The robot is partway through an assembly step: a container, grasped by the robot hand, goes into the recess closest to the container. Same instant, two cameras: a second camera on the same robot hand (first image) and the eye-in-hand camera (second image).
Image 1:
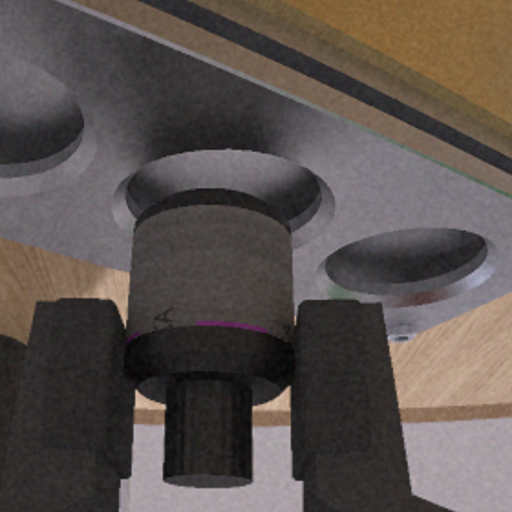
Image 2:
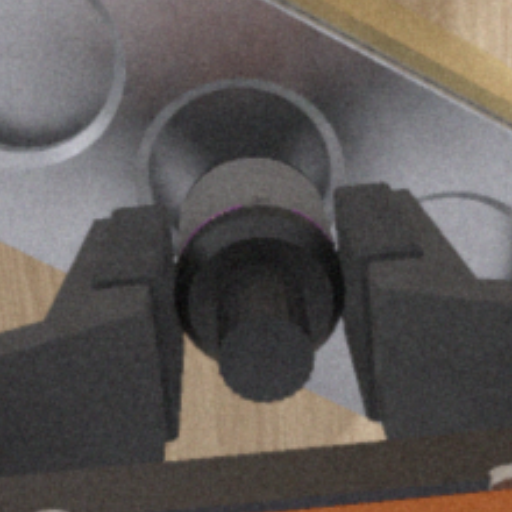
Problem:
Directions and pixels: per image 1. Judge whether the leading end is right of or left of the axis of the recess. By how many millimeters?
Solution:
left, 1.6 mm
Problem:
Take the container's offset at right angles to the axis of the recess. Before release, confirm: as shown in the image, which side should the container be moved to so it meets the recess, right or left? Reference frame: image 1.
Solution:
Right
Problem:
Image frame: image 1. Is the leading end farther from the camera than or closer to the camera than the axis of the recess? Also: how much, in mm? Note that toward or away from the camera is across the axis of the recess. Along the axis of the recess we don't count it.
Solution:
closer, 4.6 mm
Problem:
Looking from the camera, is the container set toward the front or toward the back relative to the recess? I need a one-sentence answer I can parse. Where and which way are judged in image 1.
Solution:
It is set toward the front.
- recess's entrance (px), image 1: (223, 213)
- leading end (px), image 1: (212, 221)
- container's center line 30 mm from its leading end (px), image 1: (208, 424)
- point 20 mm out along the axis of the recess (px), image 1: (222, 335)
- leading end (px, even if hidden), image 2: (252, 216)
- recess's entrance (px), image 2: (239, 180)
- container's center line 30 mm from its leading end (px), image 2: (262, 322)
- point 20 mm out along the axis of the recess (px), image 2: (242, 237)
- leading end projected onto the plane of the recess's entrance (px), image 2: (251, 205)
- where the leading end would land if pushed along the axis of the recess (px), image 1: (213, 197)
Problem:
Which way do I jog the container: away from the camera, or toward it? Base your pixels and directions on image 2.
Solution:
toward
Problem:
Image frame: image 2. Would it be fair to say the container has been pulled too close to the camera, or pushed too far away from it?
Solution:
pushed
